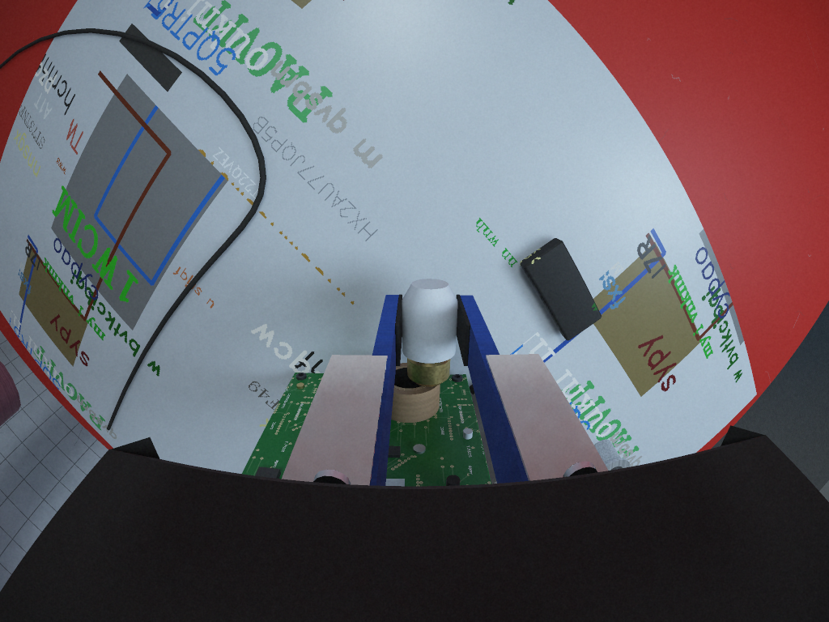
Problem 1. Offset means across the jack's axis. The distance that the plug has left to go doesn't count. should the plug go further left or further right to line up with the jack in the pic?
further left
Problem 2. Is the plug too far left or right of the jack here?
right
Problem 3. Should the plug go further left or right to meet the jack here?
left
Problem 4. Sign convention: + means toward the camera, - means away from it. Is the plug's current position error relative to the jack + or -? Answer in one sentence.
The error is +.
